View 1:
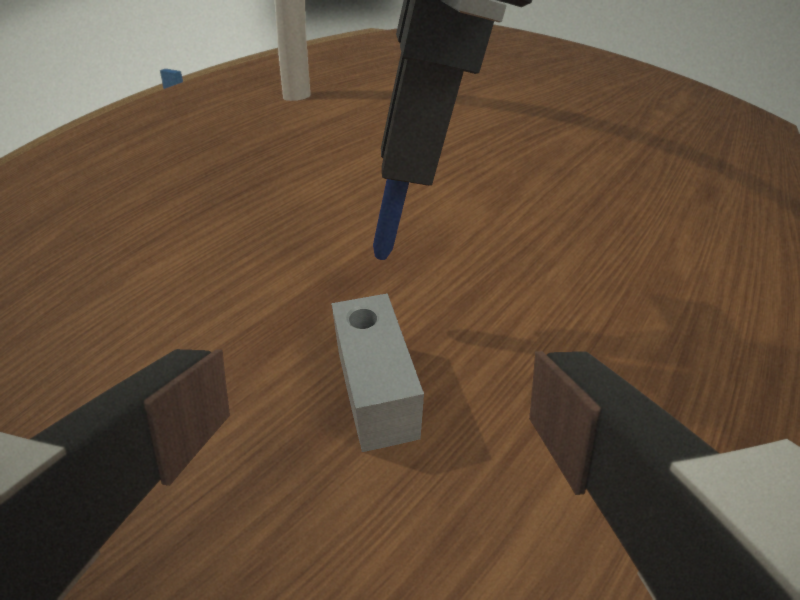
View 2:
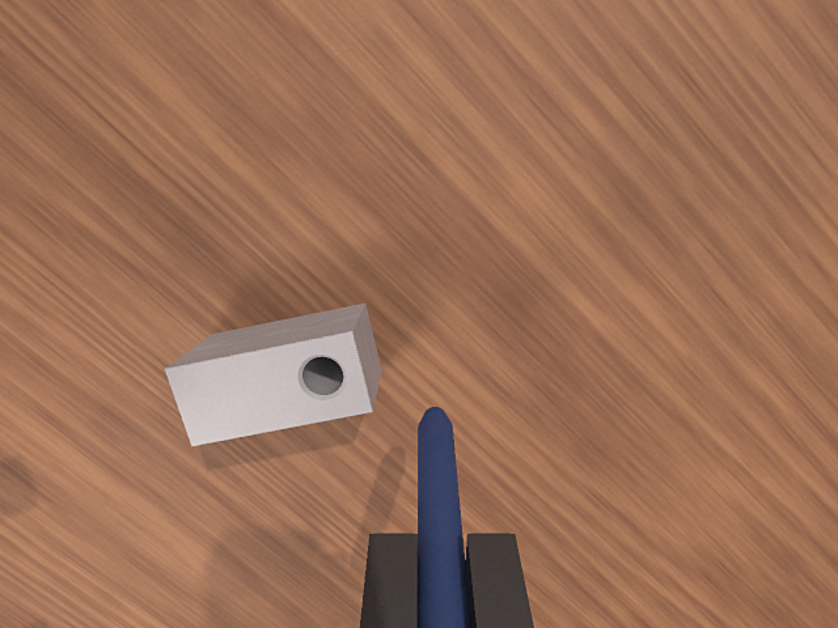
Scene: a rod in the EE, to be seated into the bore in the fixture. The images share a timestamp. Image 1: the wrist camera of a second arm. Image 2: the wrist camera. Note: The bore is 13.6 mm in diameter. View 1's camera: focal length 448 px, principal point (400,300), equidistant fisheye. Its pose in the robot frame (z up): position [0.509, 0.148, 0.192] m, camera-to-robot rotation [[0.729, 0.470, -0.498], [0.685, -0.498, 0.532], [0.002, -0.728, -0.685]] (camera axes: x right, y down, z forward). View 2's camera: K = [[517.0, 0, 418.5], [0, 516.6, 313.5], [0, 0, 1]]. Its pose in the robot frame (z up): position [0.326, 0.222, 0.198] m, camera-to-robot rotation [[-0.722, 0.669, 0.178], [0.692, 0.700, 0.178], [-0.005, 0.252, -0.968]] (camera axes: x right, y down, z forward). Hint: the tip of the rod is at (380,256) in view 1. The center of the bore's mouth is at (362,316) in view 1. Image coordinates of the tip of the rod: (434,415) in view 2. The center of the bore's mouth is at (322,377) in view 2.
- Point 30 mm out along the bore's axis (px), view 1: (359,268)
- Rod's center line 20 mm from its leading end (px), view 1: (387,225)
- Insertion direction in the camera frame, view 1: [0.00, 0.73, 0.69]
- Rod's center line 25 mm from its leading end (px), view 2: (437,471)
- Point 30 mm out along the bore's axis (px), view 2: (301,418)
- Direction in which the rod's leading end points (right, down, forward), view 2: [0.00, -0.44, 0.90]
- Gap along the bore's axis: 8.0 mm
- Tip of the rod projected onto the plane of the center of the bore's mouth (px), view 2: (434,404)
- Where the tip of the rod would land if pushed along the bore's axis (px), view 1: (381,267)

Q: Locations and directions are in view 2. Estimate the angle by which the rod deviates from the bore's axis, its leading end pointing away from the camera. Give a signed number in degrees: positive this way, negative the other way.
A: -11.3

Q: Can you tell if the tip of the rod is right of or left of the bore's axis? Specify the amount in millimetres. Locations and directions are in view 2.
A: 38.0 mm right

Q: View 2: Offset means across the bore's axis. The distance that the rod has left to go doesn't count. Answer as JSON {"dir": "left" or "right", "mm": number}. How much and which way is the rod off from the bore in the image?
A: {"dir": "right", "mm": 38.0}

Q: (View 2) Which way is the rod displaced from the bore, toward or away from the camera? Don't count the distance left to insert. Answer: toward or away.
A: away

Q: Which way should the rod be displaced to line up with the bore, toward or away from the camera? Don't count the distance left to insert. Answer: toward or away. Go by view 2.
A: toward
